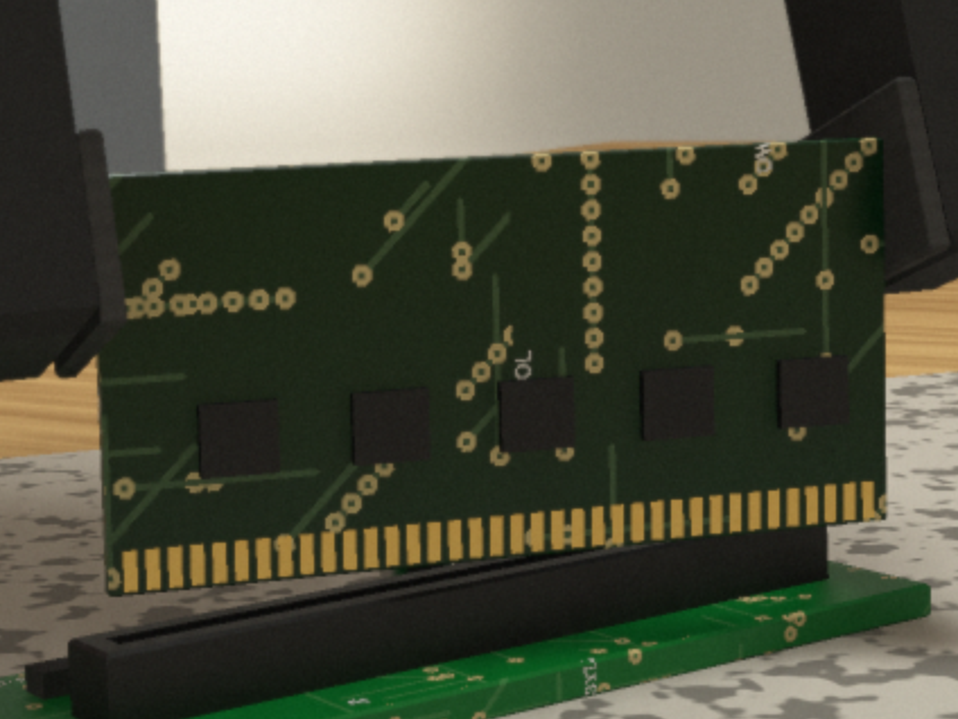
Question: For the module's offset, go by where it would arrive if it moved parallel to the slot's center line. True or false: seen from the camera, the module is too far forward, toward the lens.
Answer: True

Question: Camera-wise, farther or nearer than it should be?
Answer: Nearer

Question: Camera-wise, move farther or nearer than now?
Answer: Farther

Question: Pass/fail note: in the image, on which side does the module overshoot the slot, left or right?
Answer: Right
